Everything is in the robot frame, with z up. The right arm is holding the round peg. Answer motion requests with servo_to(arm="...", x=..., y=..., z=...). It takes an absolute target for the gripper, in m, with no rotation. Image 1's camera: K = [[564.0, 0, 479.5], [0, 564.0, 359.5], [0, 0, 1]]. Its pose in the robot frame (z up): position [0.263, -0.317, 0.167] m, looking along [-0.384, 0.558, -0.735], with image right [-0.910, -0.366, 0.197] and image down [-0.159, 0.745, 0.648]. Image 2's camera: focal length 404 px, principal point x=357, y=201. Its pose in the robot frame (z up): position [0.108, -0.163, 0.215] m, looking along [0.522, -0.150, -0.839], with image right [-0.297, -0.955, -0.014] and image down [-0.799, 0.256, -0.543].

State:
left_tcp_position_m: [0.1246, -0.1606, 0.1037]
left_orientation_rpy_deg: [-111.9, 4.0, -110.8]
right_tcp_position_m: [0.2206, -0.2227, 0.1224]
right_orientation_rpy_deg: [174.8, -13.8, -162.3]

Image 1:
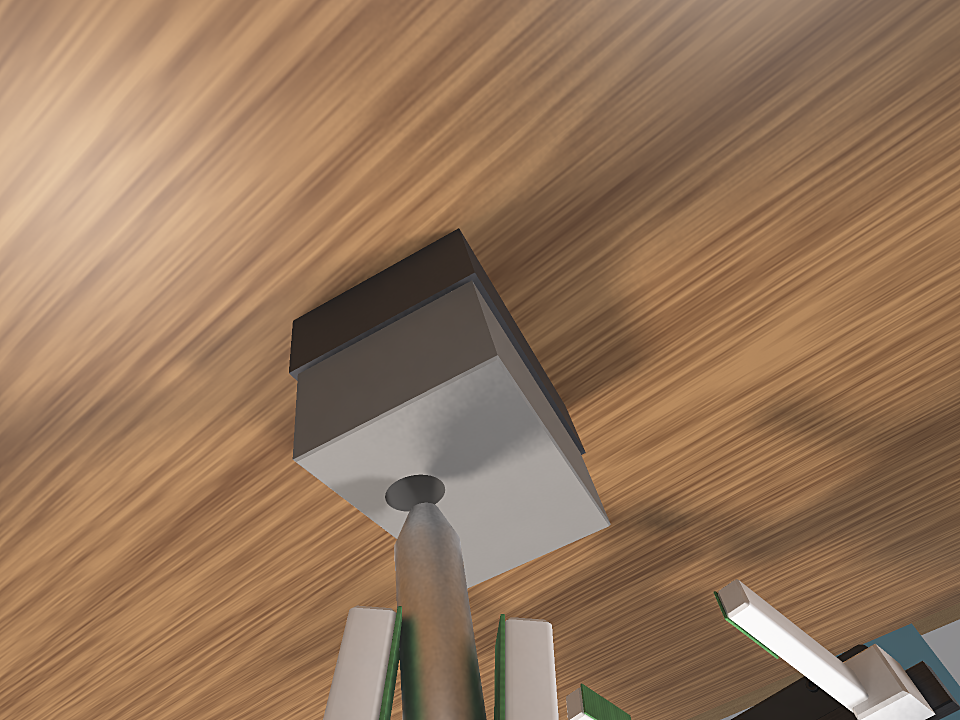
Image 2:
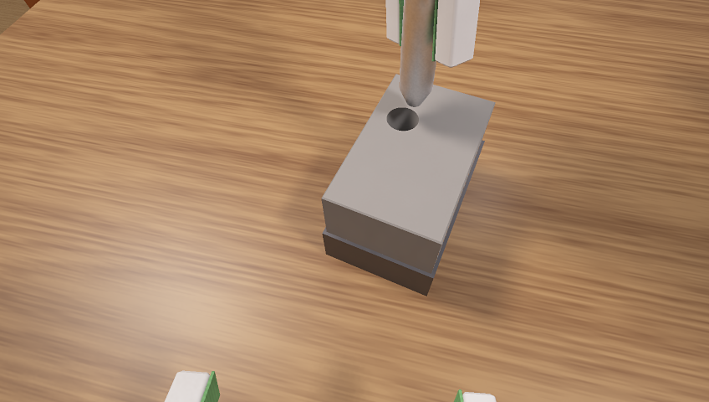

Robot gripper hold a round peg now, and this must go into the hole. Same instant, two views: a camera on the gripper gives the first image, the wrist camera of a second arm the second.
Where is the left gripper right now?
[0.1246, -0.1606, 0.1037]
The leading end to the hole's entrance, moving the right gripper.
servo_to(arm="right", x=0.2201, y=-0.2182, z=0.1143)
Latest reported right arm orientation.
[174.8, -13.8, -162.3]
